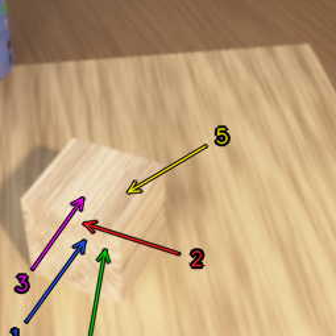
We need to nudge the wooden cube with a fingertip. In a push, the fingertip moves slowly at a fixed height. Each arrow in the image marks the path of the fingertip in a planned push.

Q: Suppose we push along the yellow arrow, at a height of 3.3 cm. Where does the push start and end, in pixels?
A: From (205, 146) to (128, 191)

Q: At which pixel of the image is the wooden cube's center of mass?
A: (97, 219)

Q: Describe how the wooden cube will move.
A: It slides along with almost no turn.
